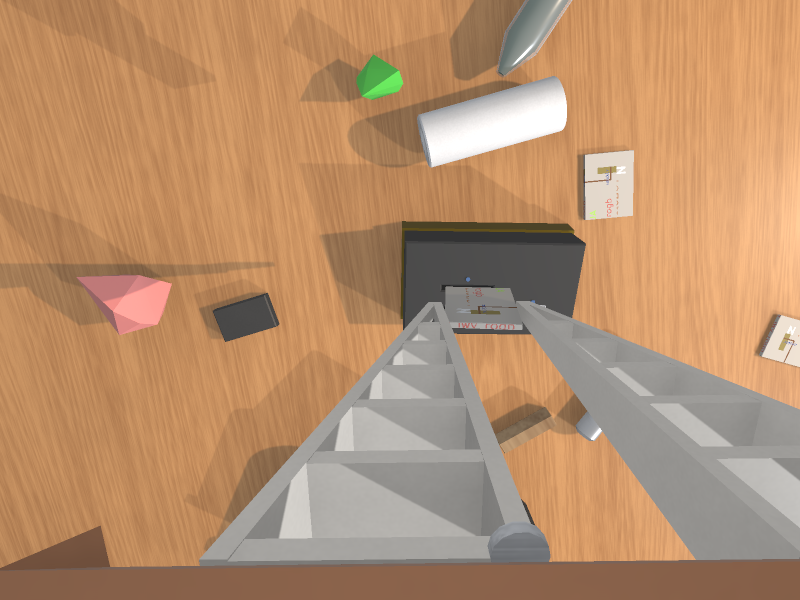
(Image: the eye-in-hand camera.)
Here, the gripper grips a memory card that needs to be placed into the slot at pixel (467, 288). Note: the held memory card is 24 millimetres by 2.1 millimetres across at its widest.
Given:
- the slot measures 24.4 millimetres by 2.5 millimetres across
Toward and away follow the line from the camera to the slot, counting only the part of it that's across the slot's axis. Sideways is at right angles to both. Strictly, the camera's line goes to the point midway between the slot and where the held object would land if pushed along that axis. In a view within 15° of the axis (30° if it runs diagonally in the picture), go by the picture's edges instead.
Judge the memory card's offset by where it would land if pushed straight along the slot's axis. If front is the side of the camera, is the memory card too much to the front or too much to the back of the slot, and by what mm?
Too much to the front, 15.1 mm.
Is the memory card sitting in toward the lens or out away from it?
in
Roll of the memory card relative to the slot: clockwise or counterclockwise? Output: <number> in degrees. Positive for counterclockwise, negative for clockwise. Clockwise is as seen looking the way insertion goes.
2
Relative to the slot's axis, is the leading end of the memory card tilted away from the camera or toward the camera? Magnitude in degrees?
Away, 4°
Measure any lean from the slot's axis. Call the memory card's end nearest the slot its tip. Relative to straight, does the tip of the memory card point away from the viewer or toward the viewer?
away
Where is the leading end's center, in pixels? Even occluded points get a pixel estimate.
(477, 289)
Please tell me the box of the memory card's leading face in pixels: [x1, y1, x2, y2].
[445, 286, 510, 293]
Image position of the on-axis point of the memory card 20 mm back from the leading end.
(480, 310)
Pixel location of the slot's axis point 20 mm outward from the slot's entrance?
(473, 305)
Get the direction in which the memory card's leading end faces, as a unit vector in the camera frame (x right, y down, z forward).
[0.10, -0.38, 0.92]
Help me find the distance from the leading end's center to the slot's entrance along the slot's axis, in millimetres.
39.3 mm
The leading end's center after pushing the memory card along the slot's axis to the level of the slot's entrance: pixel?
(463, 257)
